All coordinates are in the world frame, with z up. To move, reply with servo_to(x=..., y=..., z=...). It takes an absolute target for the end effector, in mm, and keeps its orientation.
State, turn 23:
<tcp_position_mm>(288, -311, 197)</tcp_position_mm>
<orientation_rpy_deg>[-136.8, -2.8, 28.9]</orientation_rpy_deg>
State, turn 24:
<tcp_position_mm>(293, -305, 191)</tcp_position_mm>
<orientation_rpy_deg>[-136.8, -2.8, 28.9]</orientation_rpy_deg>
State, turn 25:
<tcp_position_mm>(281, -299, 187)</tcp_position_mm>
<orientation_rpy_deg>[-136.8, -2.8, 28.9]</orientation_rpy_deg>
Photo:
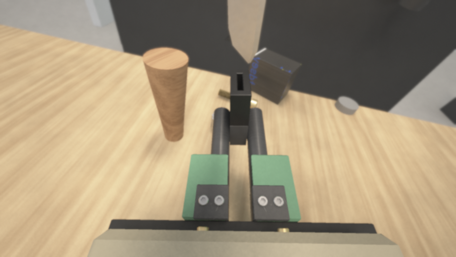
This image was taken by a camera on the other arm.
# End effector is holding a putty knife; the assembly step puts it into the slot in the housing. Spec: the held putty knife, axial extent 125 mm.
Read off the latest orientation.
[-136.8, -2.8, 28.9]
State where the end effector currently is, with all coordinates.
(281, -299, 187)
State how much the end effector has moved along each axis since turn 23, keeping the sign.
(-7, 12, -10)
